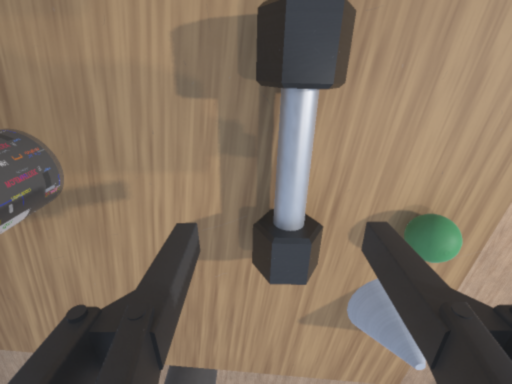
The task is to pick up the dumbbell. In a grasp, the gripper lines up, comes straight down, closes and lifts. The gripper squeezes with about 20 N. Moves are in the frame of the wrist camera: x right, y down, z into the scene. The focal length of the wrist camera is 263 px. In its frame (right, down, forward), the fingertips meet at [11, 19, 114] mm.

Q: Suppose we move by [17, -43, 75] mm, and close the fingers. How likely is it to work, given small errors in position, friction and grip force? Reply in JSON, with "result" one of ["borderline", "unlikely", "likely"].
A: {"result": "borderline"}

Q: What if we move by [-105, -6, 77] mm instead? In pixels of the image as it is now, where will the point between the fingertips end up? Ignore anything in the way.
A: [125, 211]

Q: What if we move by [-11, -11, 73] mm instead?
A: [256, 203]

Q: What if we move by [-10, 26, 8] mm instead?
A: [258, 289]

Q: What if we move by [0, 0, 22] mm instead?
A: [277, 229]

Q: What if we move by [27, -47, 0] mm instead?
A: [343, 129]

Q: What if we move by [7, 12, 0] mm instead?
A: [296, 264]

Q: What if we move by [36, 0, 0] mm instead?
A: [363, 237]

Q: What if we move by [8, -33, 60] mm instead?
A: [284, 172]
